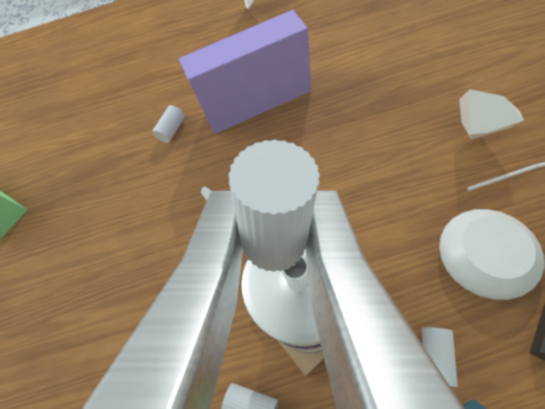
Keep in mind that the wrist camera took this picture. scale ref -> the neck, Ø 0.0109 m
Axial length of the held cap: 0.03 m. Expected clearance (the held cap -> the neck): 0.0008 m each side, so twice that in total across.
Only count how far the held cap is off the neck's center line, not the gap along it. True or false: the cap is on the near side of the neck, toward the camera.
True
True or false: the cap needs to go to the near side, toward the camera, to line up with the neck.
False
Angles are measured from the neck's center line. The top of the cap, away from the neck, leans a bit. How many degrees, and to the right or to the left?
9° to the right
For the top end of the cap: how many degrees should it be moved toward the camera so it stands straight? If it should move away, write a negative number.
+2°
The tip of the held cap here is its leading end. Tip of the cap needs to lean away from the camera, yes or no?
Yes
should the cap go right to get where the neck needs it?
yes
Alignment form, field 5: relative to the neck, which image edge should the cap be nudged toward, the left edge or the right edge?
Right edge
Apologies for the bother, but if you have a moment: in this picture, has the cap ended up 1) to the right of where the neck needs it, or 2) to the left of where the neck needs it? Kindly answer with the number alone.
2
